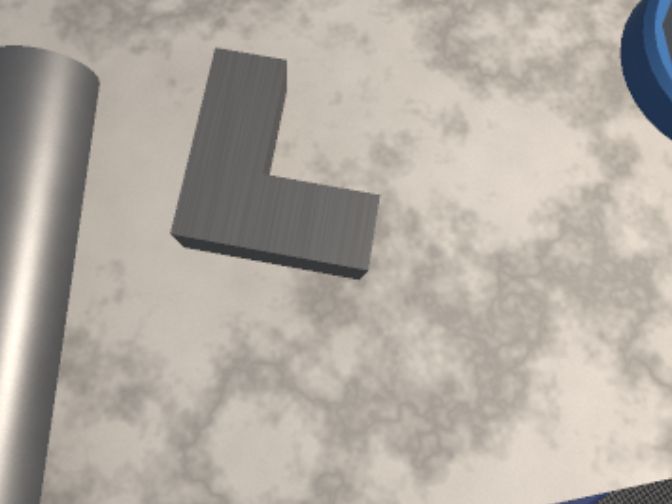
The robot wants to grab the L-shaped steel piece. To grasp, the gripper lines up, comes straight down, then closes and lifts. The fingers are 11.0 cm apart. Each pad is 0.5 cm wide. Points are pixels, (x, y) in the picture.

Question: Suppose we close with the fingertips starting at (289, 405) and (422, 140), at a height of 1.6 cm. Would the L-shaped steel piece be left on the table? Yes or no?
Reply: Yes
